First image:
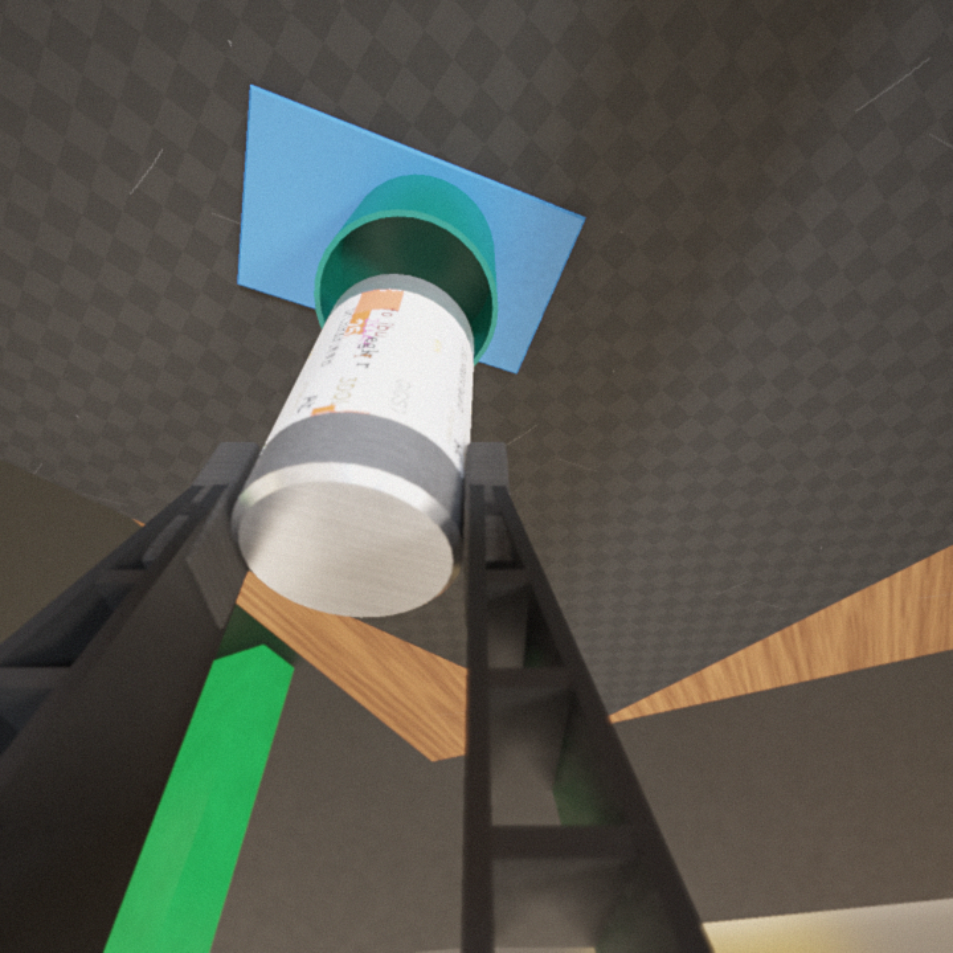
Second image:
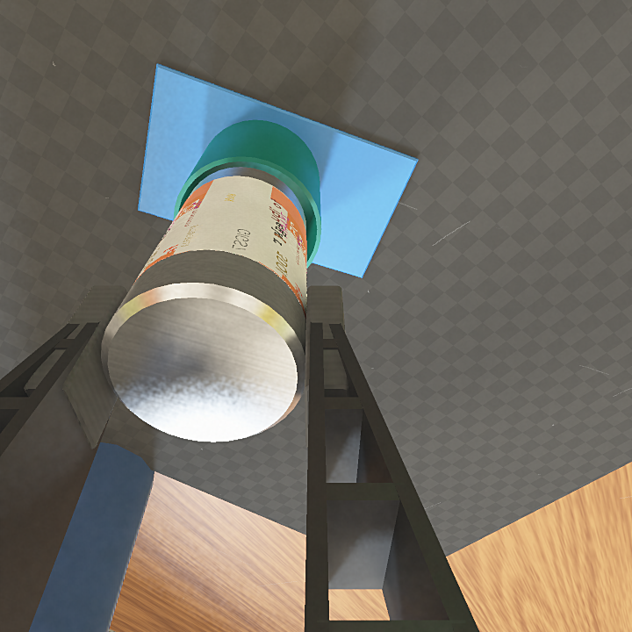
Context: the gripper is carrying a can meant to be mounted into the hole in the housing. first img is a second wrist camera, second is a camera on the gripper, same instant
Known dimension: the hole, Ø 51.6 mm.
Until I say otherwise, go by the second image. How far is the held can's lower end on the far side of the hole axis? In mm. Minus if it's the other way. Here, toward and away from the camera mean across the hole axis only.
-6.2
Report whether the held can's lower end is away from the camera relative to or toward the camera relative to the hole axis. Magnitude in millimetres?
6.2 mm toward
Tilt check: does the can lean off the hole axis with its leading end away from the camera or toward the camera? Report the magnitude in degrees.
3° away
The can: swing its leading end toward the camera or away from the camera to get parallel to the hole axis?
Toward
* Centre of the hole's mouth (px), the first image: [406, 309]
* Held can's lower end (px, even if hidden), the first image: [402, 342]
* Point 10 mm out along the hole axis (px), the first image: [403, 323]
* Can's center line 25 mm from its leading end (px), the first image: [390, 390]
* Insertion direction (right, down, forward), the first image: [0.01, -0.63, 0.78]
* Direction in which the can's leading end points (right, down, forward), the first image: [0.02, -0.67, 0.74]
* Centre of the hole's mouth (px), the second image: [248, 230]
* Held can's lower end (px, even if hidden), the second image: [246, 226]
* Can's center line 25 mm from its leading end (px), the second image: [237, 258]
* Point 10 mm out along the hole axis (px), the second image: [244, 243]
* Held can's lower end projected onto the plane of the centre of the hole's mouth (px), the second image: [249, 214]
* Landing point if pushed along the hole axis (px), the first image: [405, 329]
